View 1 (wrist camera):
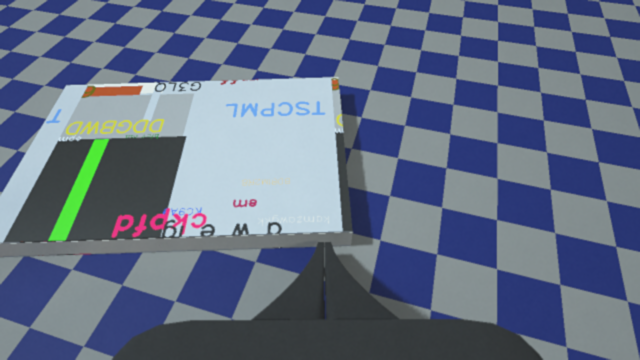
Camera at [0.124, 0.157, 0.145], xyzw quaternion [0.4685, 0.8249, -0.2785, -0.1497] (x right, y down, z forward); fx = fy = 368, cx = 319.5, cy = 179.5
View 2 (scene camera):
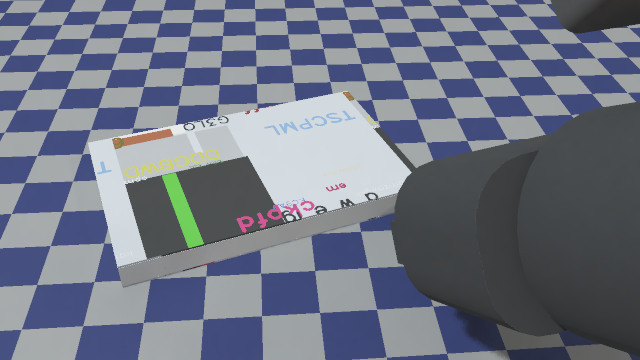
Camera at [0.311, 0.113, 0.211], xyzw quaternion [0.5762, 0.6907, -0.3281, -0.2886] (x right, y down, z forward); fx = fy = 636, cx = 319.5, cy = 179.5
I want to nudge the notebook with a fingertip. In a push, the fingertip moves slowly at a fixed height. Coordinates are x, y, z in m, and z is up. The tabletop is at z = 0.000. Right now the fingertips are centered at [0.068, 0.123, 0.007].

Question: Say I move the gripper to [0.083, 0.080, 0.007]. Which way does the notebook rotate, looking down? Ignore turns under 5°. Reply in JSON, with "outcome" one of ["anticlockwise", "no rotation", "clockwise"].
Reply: {"outcome": "no rotation"}
